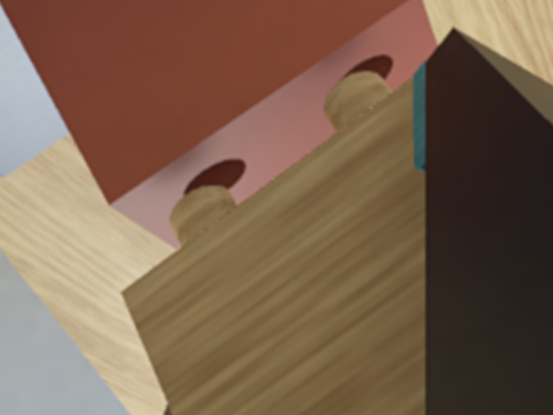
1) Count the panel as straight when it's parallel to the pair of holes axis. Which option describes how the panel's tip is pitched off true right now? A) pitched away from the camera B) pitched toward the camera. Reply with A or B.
A
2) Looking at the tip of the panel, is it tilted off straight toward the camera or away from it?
Away
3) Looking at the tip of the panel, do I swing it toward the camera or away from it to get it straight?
Toward
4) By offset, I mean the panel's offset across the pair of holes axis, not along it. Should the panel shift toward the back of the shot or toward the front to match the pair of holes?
Toward the back
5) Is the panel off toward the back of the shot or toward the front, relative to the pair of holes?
Toward the front
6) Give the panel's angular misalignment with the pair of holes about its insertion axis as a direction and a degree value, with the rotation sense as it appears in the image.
anticlockwise 4 deg
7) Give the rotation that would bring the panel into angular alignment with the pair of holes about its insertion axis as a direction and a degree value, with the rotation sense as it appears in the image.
clockwise 4 deg
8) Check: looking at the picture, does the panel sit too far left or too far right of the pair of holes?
Too far left
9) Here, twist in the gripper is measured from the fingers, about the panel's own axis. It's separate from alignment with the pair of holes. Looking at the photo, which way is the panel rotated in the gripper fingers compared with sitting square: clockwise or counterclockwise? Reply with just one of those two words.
clockwise
